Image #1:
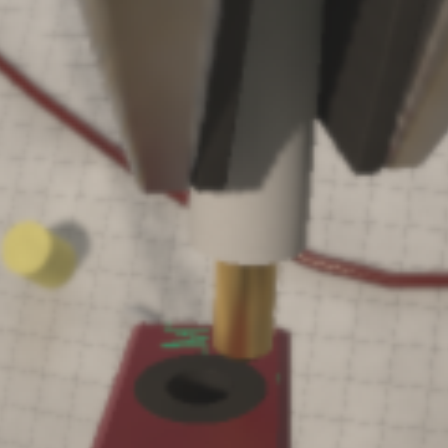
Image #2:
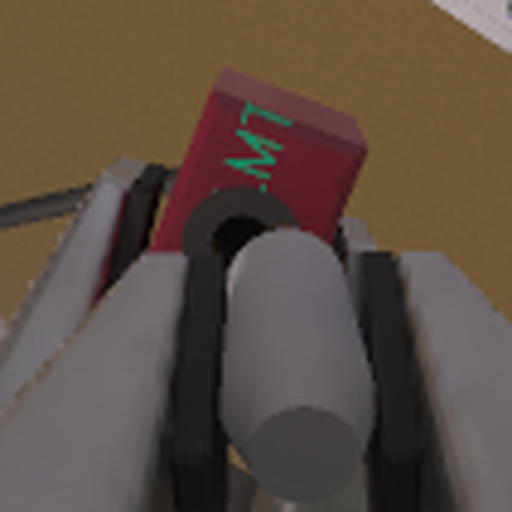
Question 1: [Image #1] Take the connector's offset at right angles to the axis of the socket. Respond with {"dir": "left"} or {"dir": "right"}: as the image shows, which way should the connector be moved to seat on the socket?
{"dir": "left"}
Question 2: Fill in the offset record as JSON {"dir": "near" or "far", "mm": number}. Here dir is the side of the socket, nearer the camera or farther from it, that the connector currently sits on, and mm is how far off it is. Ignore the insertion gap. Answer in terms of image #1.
{"dir": "far", "mm": 1.5}
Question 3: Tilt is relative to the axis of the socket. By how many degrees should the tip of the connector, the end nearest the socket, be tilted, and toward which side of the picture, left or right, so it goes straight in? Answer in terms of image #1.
2° to the right
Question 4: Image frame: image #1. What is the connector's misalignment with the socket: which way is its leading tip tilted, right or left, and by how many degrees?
Left, 2 degrees
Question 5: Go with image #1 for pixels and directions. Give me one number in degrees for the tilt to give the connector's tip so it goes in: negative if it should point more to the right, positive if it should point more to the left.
-2°
